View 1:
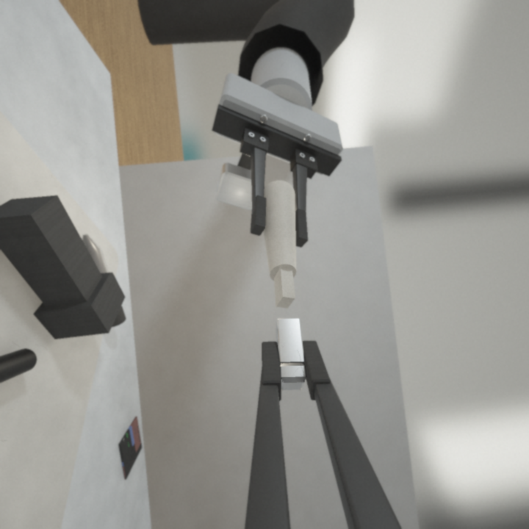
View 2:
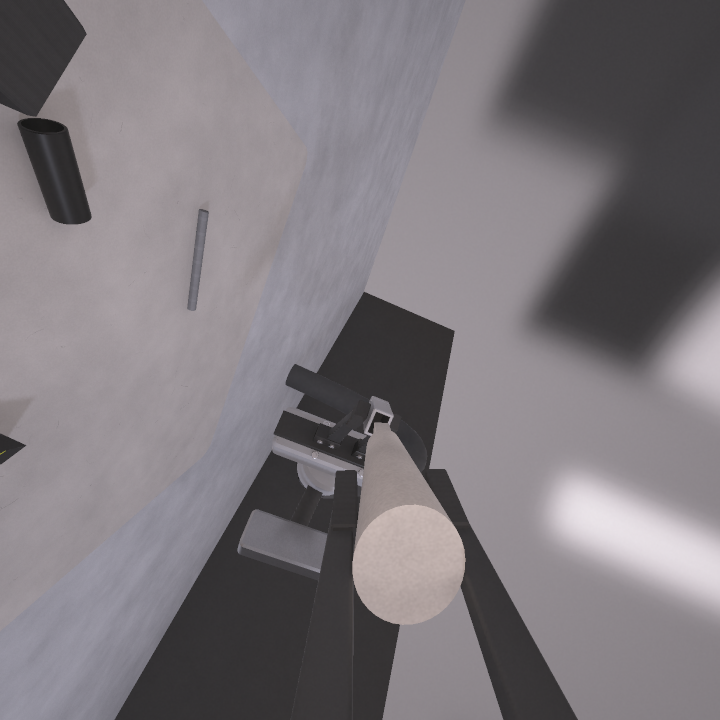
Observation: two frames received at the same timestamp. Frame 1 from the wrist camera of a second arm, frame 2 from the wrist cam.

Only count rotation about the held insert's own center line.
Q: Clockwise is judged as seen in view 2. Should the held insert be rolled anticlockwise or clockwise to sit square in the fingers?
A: anticlockwise

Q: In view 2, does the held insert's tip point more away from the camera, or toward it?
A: away
